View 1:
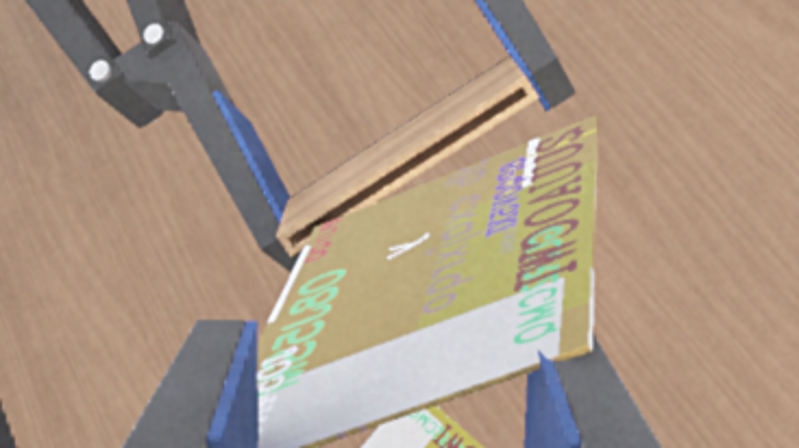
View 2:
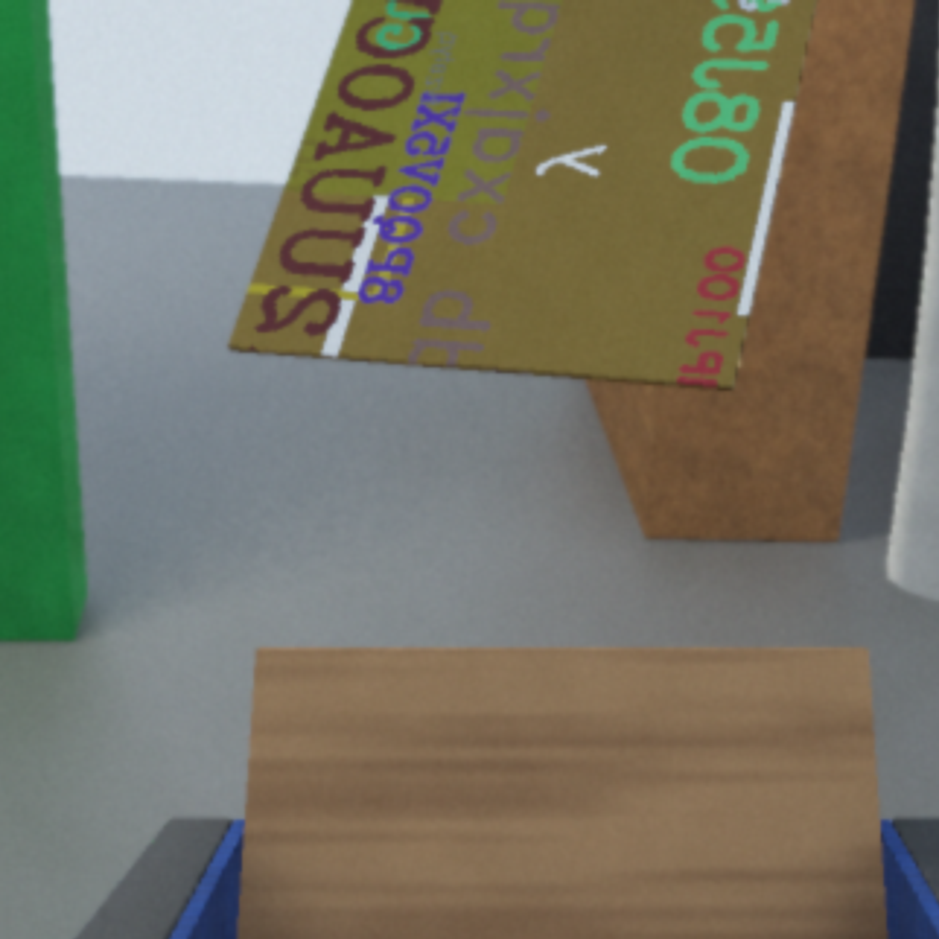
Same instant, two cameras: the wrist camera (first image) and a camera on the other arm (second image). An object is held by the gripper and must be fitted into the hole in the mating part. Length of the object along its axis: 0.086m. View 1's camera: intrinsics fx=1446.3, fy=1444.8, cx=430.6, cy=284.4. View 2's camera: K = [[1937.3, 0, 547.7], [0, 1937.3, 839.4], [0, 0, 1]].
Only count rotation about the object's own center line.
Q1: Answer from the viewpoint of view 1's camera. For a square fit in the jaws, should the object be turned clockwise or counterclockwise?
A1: clockwise
